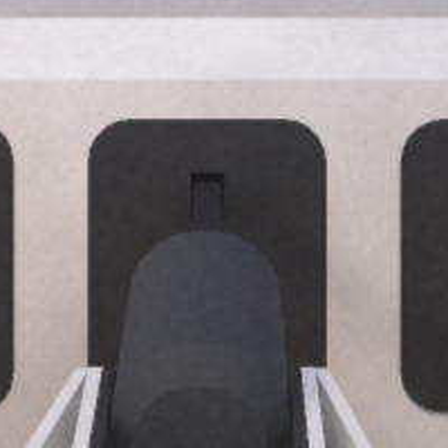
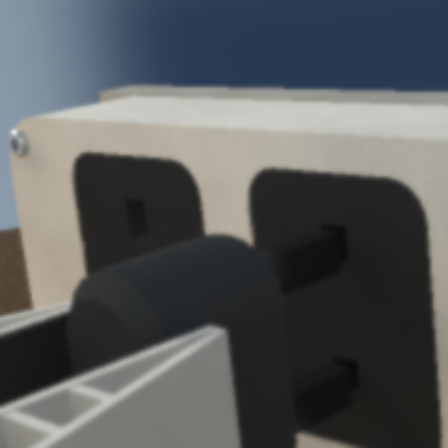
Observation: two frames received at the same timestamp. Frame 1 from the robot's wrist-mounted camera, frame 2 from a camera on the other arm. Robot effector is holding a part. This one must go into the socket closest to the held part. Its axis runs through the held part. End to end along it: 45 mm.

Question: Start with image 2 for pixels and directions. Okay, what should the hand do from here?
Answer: It's lined up and straight, so slide it straight in.
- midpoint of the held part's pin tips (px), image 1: (207, 272)
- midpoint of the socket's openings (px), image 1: (207, 267)
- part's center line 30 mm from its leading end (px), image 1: (203, 427)
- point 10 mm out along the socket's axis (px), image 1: (205, 311)
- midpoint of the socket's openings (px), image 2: (340, 315)
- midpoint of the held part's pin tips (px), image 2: (337, 318)
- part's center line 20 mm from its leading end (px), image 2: (247, 358)
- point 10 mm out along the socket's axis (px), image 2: (297, 334)
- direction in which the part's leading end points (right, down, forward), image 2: [0.68, -0.26, 0.69]
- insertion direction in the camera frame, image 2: [0.68, -0.26, 0.69]
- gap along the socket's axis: 1.0 mm
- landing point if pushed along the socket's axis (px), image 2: (341, 316)
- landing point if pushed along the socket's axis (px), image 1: (207, 268)
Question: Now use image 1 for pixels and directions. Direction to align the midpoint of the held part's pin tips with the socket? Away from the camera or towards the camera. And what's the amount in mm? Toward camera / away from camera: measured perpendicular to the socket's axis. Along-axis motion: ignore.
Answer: towards, 0.1 mm
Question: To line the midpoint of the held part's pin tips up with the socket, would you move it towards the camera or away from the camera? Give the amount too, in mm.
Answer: towards, 0.1 mm
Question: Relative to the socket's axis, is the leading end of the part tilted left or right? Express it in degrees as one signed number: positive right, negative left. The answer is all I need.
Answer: 0.0
